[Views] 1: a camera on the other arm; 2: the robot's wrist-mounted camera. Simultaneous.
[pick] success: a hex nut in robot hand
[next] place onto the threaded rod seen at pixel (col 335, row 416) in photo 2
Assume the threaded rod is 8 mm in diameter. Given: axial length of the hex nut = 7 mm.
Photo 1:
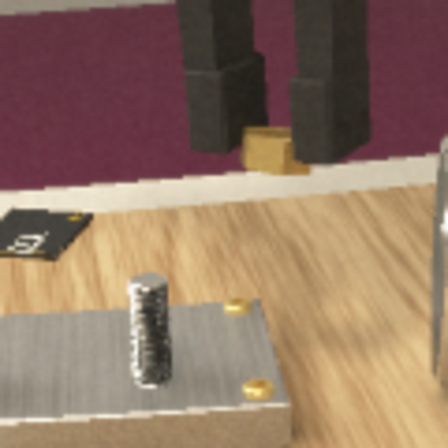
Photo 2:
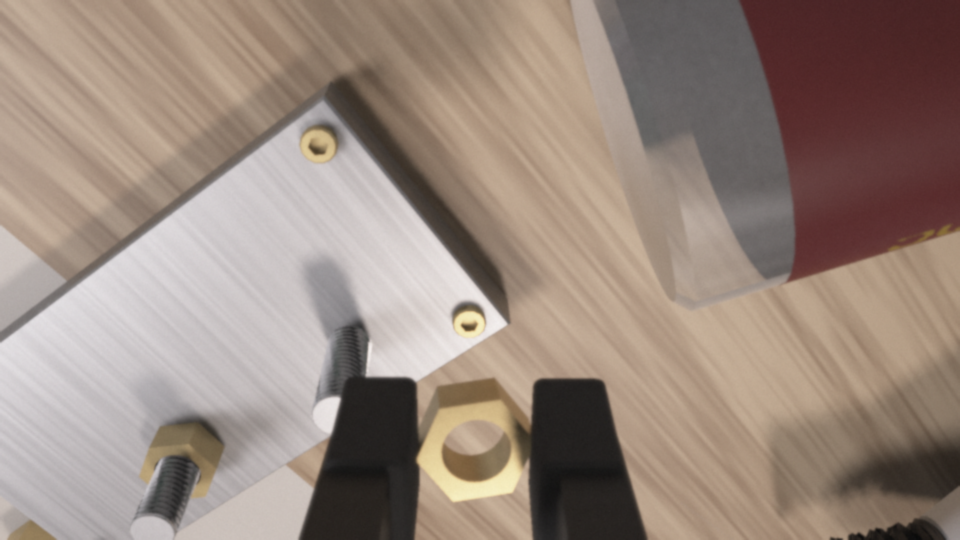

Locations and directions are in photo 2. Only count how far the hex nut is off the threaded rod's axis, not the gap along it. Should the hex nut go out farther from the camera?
Yes

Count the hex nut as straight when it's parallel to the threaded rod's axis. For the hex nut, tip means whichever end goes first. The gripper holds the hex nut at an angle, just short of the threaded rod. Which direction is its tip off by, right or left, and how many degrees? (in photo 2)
Left, 2 degrees

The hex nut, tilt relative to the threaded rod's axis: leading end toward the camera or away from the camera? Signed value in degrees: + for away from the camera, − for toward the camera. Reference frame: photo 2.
10

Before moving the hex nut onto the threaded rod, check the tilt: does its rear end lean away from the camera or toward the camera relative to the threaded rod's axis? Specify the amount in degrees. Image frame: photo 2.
toward, 10°
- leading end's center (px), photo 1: [275, 168]
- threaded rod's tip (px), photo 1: [148, 279]
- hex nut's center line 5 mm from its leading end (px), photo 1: [278, 143]
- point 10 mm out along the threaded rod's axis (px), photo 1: [145, 232]
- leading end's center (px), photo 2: [471, 425]
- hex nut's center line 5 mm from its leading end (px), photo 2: [475, 444]
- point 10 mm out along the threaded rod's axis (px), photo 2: [327, 457]
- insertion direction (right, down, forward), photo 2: [-0.03, -0.45, 0.89]
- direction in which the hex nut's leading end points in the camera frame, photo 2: [-0.09, -0.29, 0.95]
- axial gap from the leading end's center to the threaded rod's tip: 21.7 mm
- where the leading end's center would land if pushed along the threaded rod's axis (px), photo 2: [468, 337]
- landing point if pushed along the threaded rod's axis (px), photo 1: [278, 272]
